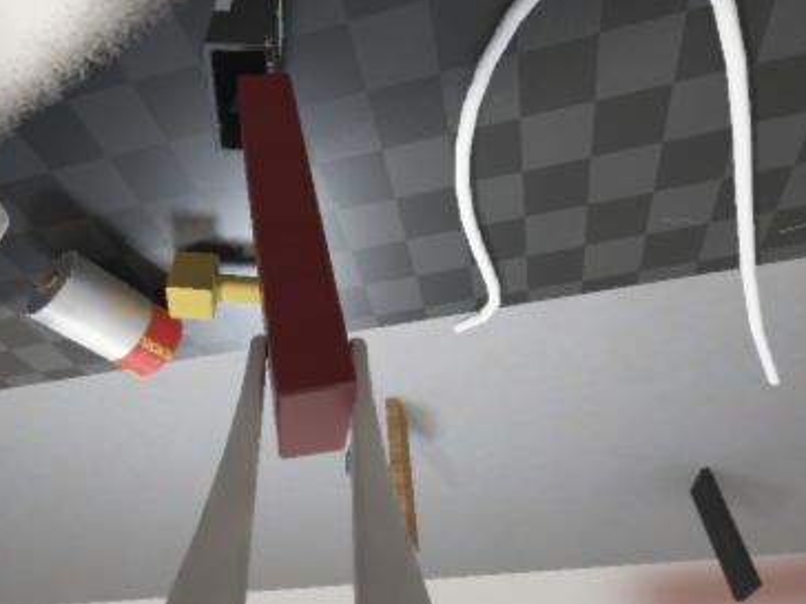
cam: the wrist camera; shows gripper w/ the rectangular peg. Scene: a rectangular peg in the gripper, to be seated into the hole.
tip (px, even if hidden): (265, 121)
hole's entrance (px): (242, 104)
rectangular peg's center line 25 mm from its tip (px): (275, 183)
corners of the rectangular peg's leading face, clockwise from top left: (238, 76), (287, 74), (288, 160), (246, 163)
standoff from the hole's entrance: 4.4 mm
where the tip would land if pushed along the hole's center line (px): (266, 112)
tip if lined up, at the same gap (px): (240, 112)
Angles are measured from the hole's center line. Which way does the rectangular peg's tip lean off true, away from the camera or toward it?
Toward
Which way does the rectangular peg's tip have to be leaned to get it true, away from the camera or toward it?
Away
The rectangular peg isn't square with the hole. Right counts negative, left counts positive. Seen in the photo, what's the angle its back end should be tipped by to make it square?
11°
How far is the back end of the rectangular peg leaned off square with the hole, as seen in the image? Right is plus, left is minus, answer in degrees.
11°
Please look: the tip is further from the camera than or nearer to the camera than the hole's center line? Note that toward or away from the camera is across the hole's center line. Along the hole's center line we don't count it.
further
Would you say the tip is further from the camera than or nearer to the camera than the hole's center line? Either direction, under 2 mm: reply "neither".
neither
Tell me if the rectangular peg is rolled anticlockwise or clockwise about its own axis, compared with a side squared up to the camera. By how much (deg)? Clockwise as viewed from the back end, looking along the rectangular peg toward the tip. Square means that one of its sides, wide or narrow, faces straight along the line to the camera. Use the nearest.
5° clockwise
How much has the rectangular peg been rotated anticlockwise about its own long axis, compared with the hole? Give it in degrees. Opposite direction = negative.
0
